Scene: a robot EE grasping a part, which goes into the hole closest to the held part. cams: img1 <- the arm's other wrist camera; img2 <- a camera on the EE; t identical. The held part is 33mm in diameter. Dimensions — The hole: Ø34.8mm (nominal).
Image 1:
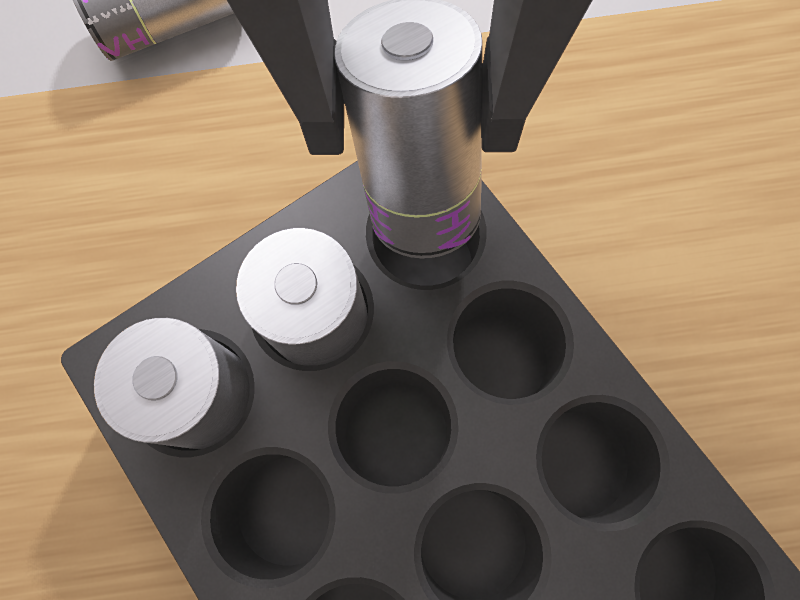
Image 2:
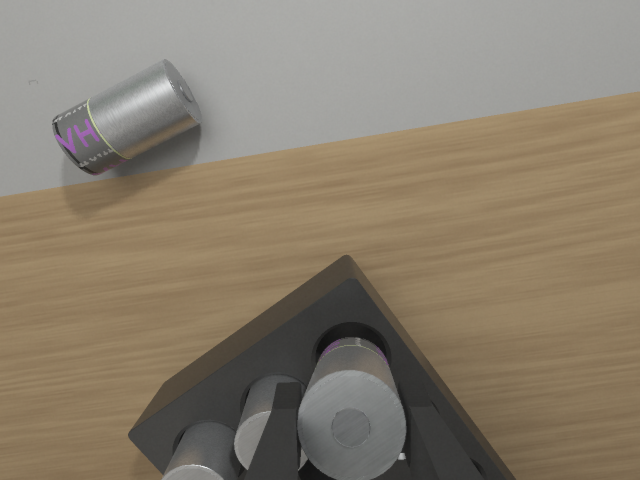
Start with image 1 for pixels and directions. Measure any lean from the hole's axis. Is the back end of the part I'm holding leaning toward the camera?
No.
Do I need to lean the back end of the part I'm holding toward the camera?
Yes.
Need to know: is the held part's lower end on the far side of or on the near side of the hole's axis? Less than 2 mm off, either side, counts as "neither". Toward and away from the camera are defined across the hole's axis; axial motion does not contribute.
neither
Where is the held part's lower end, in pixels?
(425, 213)
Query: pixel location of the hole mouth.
(426, 231)
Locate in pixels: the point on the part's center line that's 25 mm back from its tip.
(419, 155)
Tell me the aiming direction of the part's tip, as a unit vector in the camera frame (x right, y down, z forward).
[0.09, 0.50, 0.86]
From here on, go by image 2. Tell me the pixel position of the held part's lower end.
(352, 374)
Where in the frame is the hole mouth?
(351, 359)
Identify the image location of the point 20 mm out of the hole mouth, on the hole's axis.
(354, 381)
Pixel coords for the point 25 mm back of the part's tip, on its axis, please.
(352, 390)
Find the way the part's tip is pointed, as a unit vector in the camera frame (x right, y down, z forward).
[0.09, 0.07, 0.99]
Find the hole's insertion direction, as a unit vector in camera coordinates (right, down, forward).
[0.01, -0.20, 0.98]
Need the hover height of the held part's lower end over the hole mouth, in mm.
14.2
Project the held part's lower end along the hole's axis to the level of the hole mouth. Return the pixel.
(350, 358)
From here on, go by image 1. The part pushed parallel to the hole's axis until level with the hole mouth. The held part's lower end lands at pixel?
(425, 230)
